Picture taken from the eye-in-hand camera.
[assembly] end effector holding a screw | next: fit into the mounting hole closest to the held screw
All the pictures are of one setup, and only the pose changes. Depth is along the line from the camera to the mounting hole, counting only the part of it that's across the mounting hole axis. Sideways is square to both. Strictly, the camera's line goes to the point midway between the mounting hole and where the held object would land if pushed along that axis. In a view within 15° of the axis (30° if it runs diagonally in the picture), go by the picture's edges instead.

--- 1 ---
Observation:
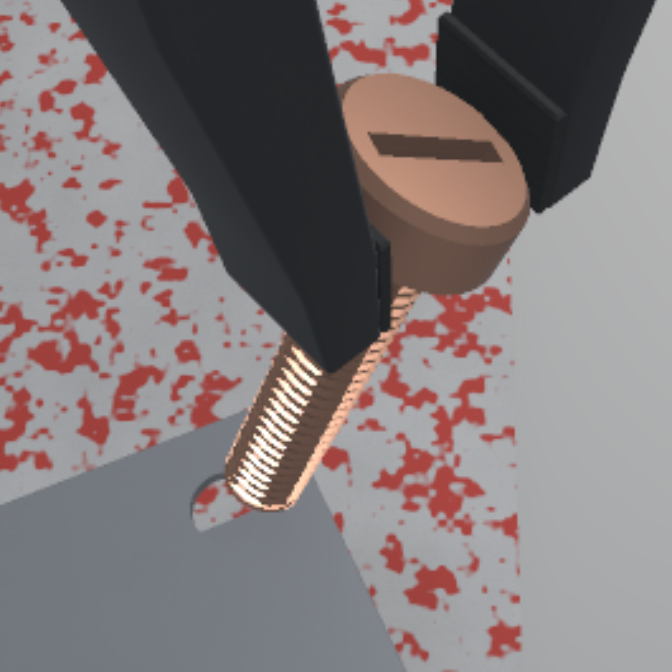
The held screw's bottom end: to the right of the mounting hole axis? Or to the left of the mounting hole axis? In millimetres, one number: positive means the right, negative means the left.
8
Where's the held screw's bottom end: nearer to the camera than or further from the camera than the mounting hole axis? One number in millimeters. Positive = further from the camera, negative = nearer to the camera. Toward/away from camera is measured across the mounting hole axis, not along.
-5

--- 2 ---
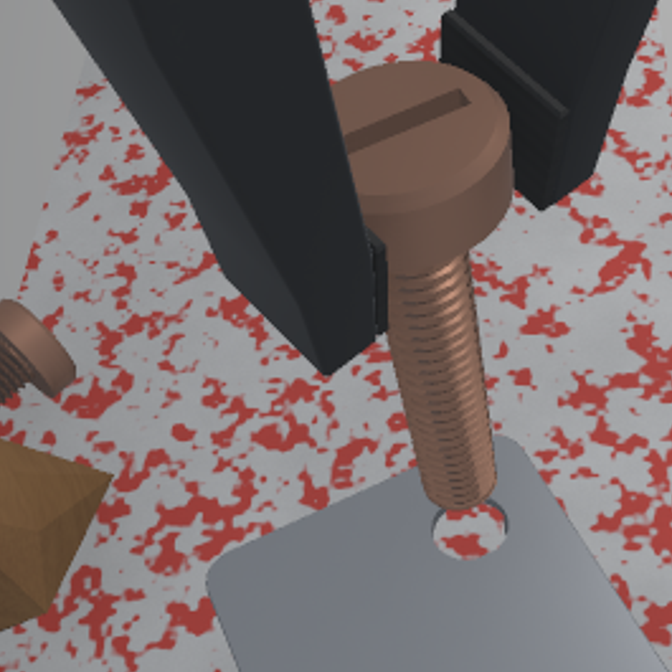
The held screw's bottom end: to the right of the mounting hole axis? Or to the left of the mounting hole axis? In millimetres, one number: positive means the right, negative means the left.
0
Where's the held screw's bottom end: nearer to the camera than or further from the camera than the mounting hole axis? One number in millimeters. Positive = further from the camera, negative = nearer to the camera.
4

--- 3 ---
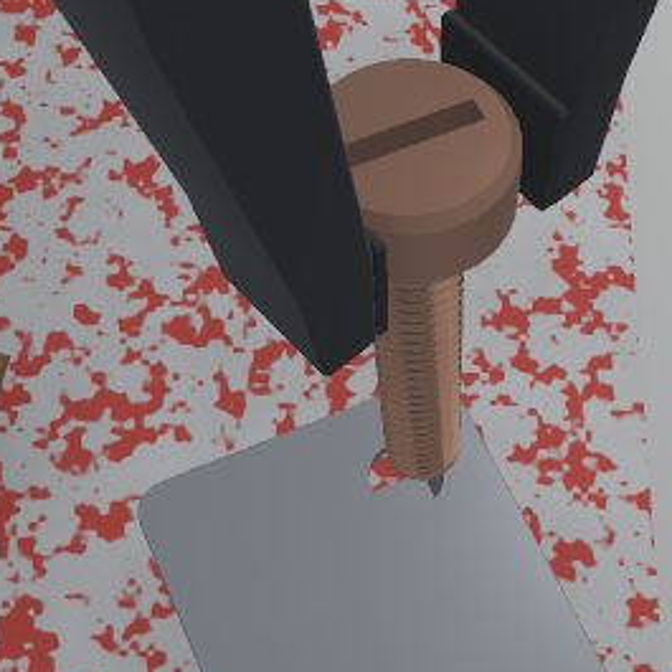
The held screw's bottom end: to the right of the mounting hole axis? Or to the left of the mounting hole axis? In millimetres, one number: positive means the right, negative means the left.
3
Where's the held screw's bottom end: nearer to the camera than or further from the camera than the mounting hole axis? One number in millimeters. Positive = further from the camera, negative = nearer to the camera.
1

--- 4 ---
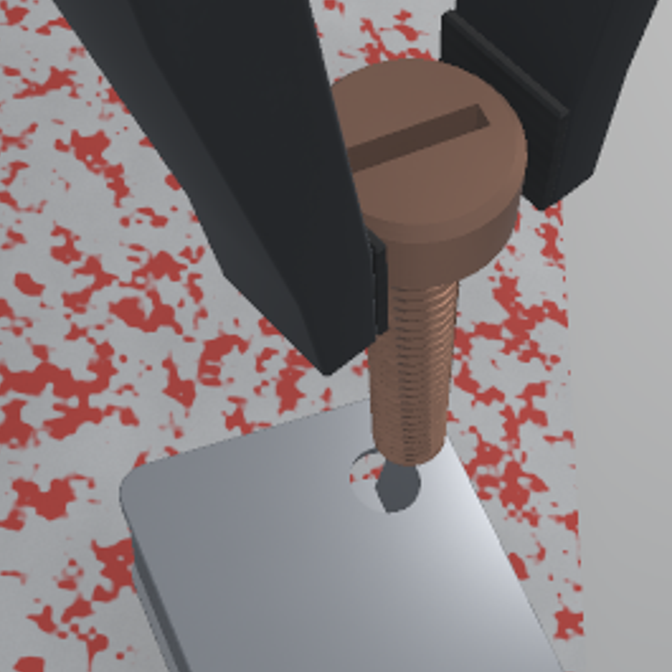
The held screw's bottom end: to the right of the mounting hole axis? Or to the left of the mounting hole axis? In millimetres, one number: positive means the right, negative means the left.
1
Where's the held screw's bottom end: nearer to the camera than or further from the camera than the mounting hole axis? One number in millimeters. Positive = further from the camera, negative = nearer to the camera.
2

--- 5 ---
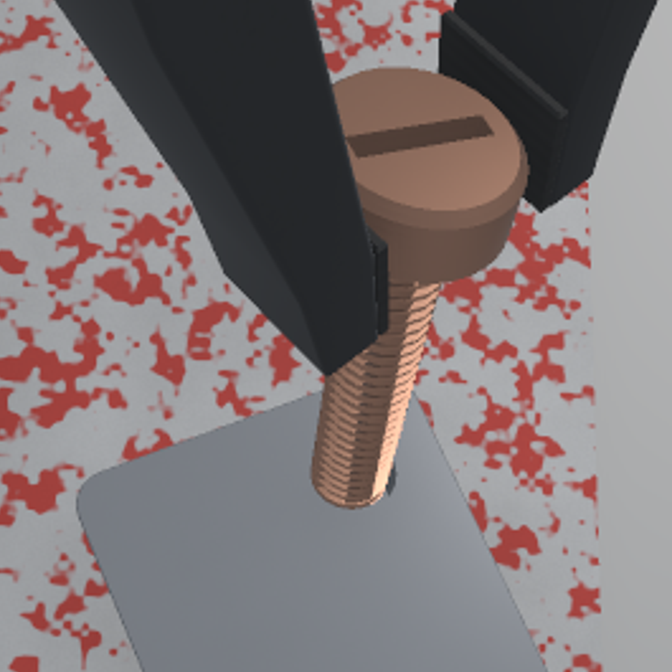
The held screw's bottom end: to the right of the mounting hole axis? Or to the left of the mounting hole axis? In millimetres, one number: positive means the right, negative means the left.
-2
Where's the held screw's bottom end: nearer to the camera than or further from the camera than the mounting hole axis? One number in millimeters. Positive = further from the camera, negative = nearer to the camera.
-4

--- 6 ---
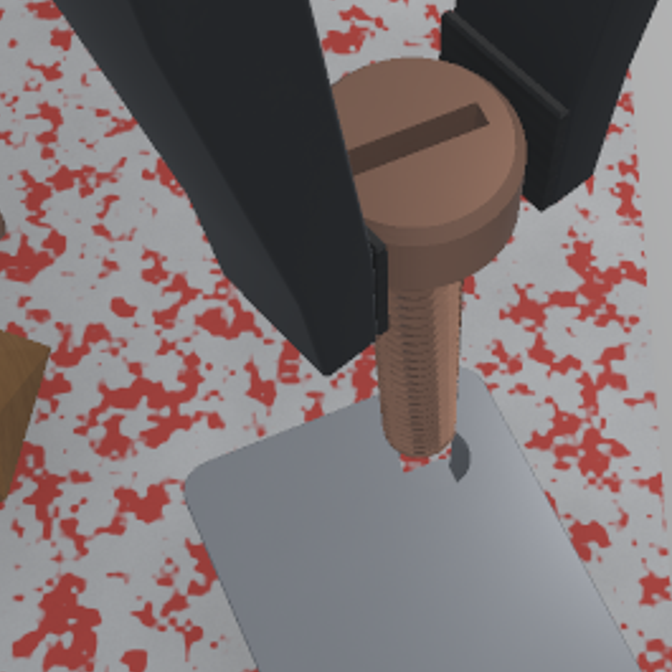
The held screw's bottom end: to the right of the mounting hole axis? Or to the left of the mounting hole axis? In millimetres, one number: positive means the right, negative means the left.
-4
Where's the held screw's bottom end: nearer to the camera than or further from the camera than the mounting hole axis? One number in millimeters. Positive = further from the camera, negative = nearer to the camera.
-3

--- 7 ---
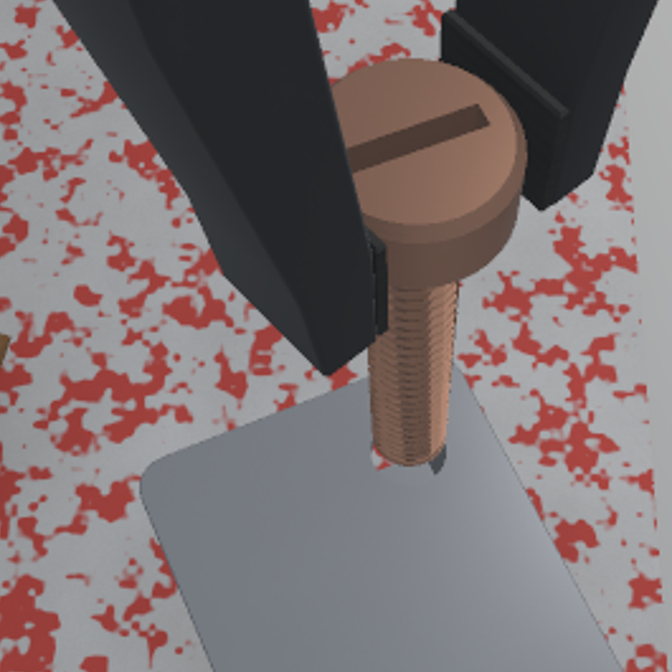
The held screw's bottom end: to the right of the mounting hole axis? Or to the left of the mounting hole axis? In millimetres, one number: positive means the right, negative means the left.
0
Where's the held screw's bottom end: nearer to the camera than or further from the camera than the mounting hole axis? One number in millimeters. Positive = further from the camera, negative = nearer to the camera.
0

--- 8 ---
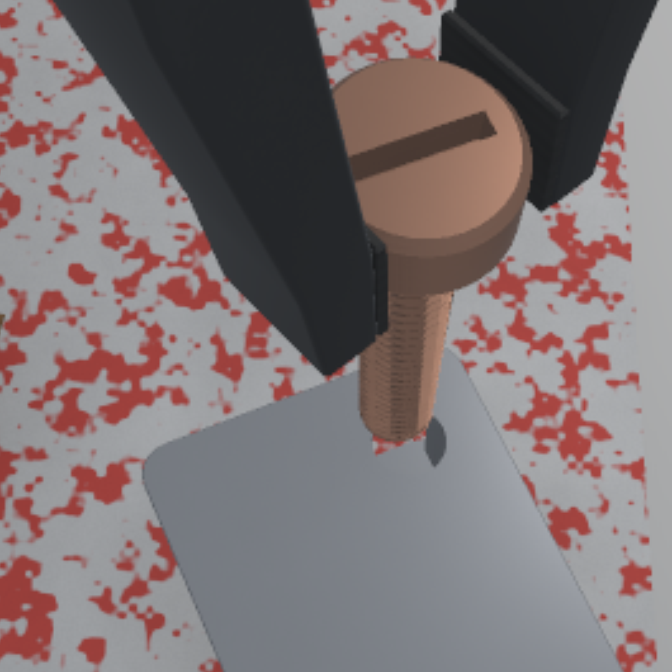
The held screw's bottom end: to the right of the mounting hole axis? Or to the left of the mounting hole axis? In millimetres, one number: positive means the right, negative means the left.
-3
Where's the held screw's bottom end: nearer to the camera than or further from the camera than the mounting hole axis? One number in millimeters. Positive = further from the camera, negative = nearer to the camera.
2
